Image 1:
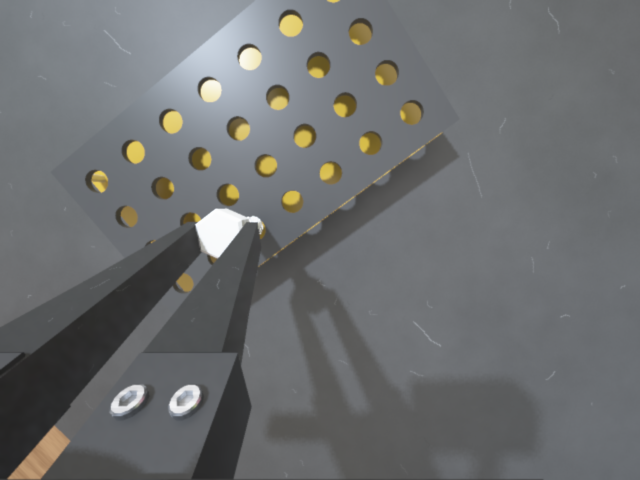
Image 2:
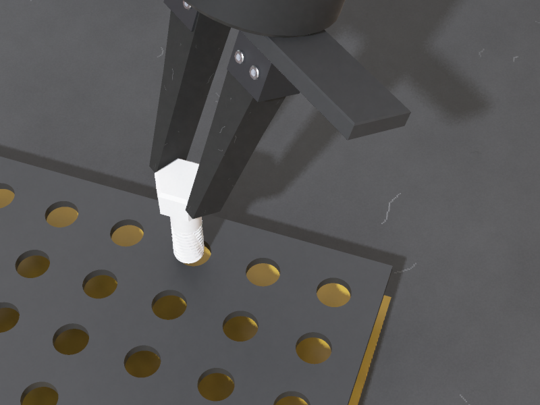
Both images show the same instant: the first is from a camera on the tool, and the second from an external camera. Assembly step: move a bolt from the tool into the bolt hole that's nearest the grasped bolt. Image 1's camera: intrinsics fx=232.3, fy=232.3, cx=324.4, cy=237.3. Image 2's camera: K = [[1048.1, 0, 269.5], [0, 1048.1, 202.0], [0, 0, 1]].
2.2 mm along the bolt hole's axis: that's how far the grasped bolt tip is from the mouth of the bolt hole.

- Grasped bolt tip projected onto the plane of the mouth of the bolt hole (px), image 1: [254, 226]
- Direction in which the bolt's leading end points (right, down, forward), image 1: [0.00, -0.13, 0.99]
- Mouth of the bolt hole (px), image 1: [254, 229]
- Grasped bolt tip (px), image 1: [253, 226]
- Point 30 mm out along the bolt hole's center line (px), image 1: [236, 236]
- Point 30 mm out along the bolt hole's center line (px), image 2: [189, 204]
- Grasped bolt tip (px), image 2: [189, 251]
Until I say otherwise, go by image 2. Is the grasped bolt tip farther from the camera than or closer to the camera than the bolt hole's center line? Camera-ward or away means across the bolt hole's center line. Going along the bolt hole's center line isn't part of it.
Closer
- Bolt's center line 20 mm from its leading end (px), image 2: [186, 220]
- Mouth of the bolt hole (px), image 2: [194, 252]
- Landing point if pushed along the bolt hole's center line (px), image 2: [189, 254]
